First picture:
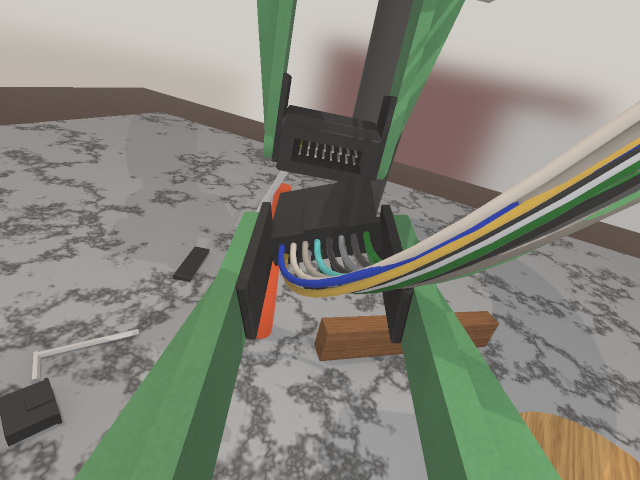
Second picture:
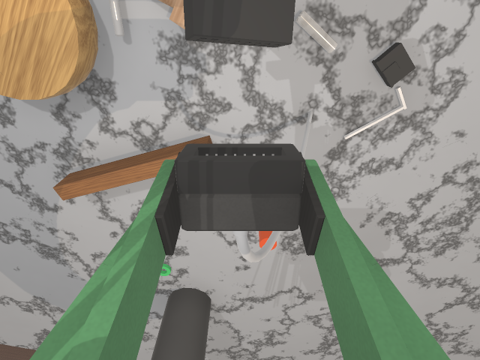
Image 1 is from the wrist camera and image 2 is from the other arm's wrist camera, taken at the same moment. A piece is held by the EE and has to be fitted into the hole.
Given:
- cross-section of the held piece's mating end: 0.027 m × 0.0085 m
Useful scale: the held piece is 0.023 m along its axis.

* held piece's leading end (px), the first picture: (327, 196)
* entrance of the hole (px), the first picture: (328, 156)
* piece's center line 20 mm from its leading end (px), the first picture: (324, 237)
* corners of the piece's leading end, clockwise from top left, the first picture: (280, 192), (370, 175), (374, 200), (288, 215)
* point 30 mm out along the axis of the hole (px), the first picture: (327, 196)
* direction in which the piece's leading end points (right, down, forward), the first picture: [0.05, -0.62, 0.78]
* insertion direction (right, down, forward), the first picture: [0.03, -0.60, 0.80]
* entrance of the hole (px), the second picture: (239, 151)
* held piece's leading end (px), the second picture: (239, 42)
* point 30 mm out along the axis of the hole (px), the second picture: (239, 41)
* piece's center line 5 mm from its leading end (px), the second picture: (240, 20)
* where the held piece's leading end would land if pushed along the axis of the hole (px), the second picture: (239, 151)
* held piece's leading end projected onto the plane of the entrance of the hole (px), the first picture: (327, 157)
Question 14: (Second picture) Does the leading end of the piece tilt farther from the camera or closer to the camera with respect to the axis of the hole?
closer
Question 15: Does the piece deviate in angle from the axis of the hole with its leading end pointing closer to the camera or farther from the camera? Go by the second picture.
closer
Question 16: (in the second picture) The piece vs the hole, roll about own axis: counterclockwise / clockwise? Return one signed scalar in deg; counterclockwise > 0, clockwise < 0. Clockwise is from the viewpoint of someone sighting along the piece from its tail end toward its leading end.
+24.0
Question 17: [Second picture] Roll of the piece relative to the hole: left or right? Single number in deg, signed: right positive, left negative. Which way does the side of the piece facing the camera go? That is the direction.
+24.0
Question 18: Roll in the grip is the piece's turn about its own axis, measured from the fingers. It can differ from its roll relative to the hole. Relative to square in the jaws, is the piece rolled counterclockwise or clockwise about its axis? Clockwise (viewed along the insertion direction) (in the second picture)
counterclockwise
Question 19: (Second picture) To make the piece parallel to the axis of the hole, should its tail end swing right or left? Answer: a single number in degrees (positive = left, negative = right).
+0.9
